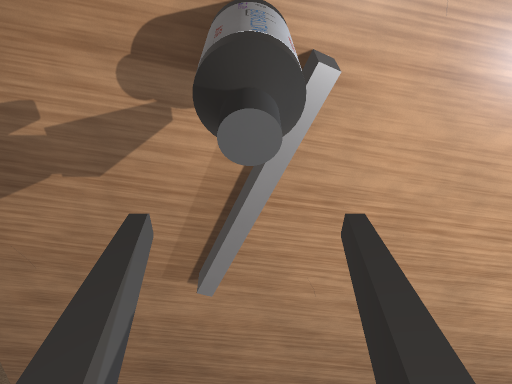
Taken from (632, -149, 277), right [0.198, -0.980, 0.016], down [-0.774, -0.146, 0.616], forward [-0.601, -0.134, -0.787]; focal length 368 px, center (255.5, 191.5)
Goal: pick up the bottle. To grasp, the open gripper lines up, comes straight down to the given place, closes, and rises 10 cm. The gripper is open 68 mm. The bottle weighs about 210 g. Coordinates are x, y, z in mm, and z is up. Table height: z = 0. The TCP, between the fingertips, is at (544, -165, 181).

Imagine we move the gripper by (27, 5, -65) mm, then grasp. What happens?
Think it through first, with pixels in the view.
Open fingertips: (171, 78) and (322, 80)
Their height above the table: 116 mm
Way in: clear.
The fingers overlap it by 23 mm from their tips.
They meet a corner or a slope.
That's too steep for friction to hold.
Answer: It slips out as the fingers close.

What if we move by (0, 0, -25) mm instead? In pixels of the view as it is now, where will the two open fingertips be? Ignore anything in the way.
(164, 181) and (330, 182)

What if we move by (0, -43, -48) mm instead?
(265, 165) and (407, 166)
